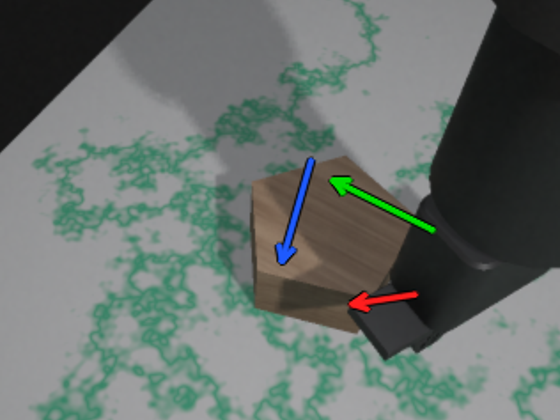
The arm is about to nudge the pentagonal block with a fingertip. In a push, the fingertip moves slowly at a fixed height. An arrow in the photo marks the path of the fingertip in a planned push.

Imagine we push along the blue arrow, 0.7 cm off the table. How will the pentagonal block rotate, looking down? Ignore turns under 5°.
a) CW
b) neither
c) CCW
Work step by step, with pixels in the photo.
The push goes from (311, 160) to (282, 261).
In the photo, it goes mostly down.
The center of mass is at (324, 243). Projected to the push's height, it's at (321, 255).
The push's line passes left of the center of mass.
Pushing down, left of the center of mass, turns it counterclockwise.
Answer: c
